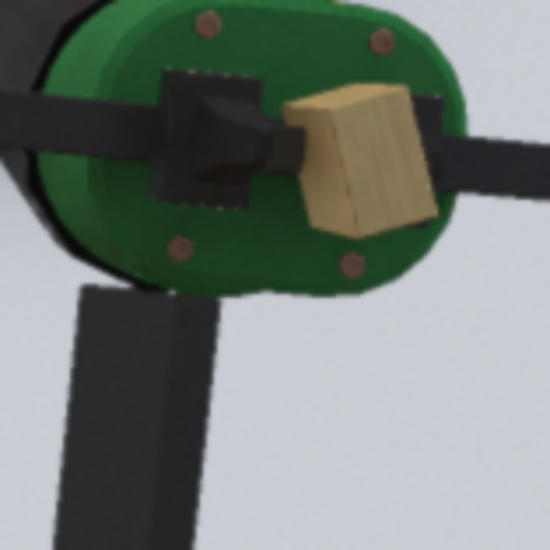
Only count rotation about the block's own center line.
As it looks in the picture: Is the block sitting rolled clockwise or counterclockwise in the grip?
counterclockwise
